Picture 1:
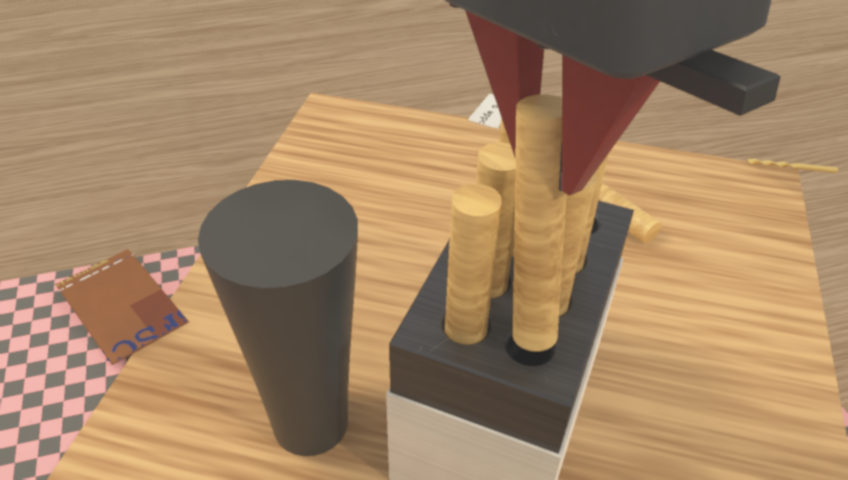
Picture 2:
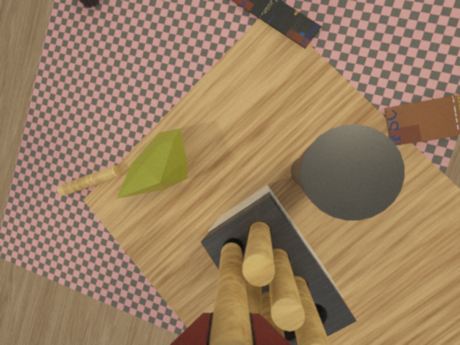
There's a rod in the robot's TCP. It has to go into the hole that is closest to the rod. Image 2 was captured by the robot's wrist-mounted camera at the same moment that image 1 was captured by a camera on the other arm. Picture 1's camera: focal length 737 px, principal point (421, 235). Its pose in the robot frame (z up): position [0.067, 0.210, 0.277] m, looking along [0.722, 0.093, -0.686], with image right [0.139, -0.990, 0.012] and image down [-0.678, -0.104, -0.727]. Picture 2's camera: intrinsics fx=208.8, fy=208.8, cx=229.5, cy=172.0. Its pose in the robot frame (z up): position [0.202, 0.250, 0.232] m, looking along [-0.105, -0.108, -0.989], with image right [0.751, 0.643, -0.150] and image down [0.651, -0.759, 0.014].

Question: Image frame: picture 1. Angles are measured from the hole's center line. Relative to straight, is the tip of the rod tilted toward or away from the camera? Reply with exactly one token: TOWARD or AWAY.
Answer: TOWARD
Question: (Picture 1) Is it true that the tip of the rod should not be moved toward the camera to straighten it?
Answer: Yes
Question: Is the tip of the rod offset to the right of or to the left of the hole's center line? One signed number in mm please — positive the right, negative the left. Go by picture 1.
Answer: 1.1
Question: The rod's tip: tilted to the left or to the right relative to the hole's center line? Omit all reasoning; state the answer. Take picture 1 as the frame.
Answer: right
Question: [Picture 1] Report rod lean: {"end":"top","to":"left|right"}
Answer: {"end":"top","to":"left"}
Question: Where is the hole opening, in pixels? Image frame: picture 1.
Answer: (529, 345)
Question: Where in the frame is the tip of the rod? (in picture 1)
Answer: (535, 335)
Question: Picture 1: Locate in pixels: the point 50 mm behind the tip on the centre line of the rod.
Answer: (540, 209)
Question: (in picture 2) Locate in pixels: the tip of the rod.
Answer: (231, 253)
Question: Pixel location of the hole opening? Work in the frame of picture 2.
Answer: (233, 249)
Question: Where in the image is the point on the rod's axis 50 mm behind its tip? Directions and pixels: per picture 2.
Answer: (231, 296)
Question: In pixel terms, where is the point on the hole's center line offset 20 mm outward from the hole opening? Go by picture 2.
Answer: (229, 260)
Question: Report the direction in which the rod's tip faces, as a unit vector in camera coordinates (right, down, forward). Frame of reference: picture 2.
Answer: [0.01, -0.02, 1.00]
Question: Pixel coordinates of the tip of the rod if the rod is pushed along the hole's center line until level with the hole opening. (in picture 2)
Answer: (232, 249)
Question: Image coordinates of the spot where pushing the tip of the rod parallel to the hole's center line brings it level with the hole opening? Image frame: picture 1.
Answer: (532, 346)
